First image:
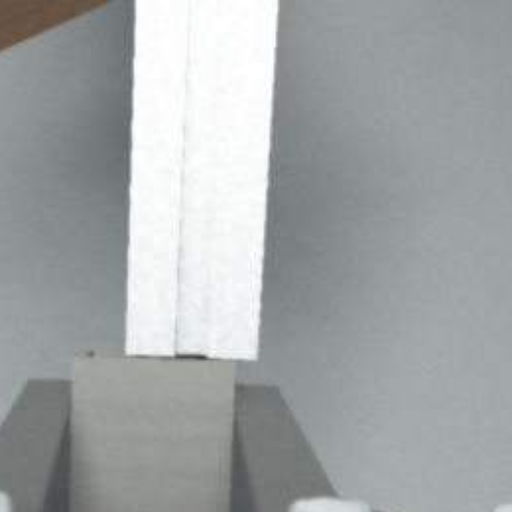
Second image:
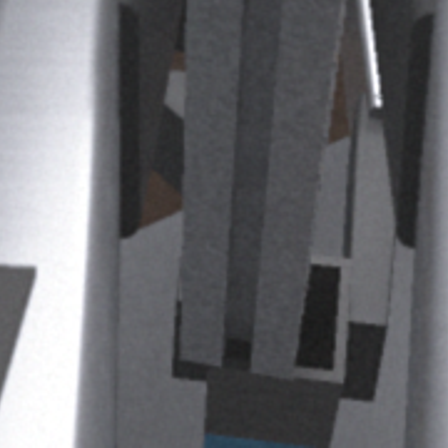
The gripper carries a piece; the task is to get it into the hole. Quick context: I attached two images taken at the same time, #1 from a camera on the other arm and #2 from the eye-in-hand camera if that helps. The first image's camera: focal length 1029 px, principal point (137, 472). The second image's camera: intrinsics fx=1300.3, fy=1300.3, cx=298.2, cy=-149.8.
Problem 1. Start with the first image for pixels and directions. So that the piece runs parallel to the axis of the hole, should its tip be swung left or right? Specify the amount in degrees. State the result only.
0°
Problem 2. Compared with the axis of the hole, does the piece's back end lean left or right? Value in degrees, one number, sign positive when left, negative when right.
0
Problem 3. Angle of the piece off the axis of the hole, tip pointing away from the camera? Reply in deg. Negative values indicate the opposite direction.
2
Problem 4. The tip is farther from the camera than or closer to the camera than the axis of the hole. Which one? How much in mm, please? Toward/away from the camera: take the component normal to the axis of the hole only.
farther, 2.0 mm
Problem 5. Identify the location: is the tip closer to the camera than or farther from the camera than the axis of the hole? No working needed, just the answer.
farther
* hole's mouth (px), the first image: (153, 354)
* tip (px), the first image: (193, 351)
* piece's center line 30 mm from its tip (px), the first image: (204, 92)
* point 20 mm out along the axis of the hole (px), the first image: (158, 183)
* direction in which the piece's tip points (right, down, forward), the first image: [-0.03, 0.98, 0.20]
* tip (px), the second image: (246, 317)
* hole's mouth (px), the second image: (282, 310)
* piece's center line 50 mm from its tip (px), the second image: (264, 86)
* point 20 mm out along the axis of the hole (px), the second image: (292, 233)
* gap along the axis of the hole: 0.5 mm
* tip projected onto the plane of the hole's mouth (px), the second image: (246, 319)
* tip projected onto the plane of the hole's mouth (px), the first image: (193, 355)
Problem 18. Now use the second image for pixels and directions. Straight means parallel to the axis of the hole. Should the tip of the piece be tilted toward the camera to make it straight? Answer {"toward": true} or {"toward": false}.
{"toward": false}
